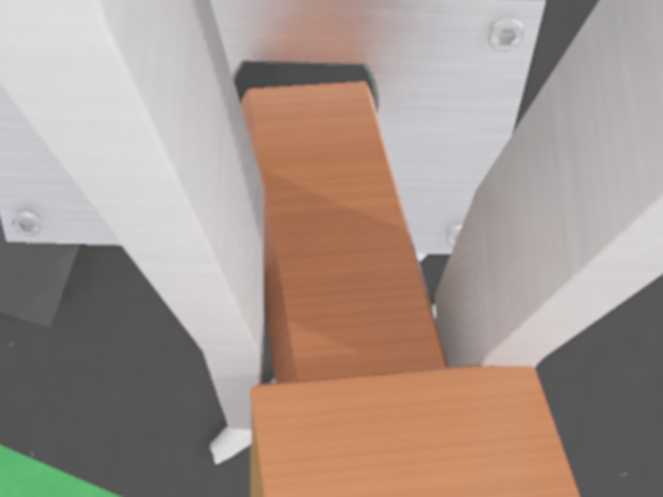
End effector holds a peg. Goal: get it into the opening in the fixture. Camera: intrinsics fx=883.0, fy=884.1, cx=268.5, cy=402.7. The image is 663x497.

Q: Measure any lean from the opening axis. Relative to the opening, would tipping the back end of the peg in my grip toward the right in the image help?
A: No

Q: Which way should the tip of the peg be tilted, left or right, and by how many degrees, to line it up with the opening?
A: Right, 8 degrees

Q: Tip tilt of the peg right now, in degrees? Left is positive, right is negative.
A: +8°

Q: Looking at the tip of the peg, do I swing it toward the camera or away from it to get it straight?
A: Away

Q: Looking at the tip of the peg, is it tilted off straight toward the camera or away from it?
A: Toward

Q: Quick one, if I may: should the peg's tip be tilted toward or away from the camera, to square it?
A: Away
